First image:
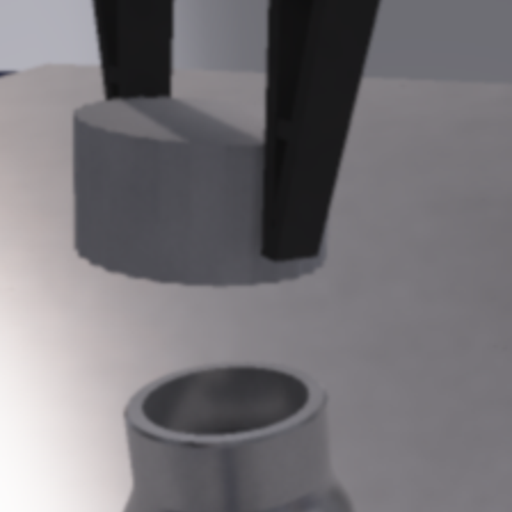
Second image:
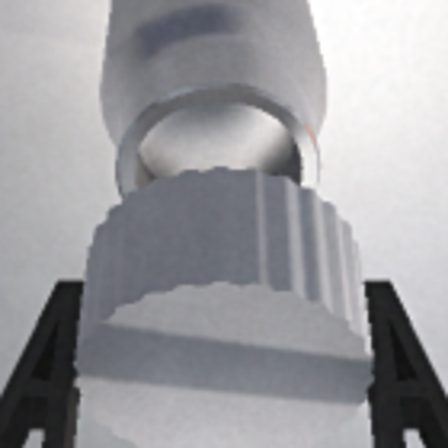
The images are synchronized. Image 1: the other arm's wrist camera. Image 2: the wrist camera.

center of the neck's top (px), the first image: (226,399)
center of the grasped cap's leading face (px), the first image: (202,250)
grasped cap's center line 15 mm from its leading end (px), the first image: (205,146)
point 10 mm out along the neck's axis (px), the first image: (220,338)
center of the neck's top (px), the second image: (218,174)
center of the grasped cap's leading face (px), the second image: (223,269)
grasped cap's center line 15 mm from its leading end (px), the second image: (223,358)
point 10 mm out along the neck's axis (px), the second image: (220,214)
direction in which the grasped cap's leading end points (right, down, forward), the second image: [0.00, -0.65, 0.76]
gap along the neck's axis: 24.1 mm
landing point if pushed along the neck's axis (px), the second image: (218,166)
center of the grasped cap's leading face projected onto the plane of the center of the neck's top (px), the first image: (217,402)

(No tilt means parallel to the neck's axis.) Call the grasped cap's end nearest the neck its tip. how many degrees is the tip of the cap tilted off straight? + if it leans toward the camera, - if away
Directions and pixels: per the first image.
+2°

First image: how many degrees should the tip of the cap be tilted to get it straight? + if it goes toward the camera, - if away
-2°

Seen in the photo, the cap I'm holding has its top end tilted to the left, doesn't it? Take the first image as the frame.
No

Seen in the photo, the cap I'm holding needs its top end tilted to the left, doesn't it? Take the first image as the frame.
Yes

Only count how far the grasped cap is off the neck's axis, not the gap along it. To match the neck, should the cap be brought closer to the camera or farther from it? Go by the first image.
Farther

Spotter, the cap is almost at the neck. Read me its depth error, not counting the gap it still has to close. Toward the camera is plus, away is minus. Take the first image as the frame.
+0.8 mm

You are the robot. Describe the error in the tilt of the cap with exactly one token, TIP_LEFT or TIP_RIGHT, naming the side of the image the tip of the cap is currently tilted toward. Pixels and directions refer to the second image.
TIP_RIGHT
